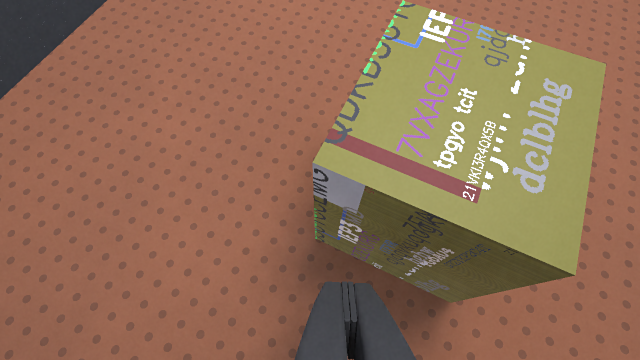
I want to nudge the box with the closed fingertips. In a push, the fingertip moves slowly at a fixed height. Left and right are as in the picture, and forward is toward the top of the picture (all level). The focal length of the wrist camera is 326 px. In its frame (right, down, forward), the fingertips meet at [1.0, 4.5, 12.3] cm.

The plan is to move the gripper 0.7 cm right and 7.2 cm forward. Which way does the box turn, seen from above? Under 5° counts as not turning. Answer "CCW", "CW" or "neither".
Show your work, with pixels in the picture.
The push goes from [346, 299] to [356, 136].
In the picture, it goes mostly up.
The center of mass is at [429, 169]. Projected to the push's height, it's at [432, 165].
The push's line passes left of the center of mass.
Pushing up, left of the center of mass, turns it clockwise.
Answer: CW
